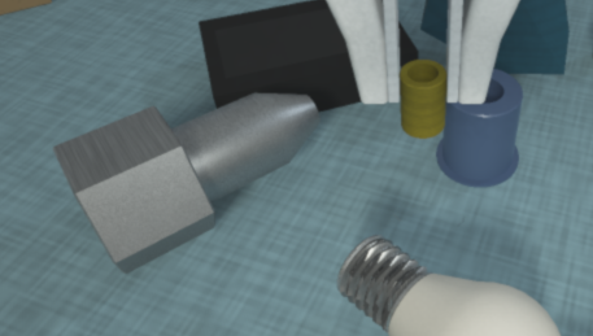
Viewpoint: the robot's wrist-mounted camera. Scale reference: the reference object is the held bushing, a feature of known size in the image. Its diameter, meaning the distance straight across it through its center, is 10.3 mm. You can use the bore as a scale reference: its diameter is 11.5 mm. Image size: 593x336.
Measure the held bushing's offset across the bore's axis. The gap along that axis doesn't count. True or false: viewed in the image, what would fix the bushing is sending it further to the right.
True

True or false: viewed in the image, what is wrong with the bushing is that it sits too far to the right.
False

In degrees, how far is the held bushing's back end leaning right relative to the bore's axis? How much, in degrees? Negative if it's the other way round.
0

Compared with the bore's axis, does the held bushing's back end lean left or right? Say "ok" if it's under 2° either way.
ok

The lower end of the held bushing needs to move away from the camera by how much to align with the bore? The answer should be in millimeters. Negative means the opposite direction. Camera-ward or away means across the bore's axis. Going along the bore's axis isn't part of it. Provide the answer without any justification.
30.9
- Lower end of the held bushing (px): (423, 123)
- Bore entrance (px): (484, 90)
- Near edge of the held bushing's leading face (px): (421, 138)
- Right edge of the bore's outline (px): (504, 91)
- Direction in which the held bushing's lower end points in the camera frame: [0.00, 0.72, 0.69]
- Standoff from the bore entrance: 14.3 mm
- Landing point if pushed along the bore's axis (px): (422, 165)
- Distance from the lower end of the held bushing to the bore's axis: 34.4 mm
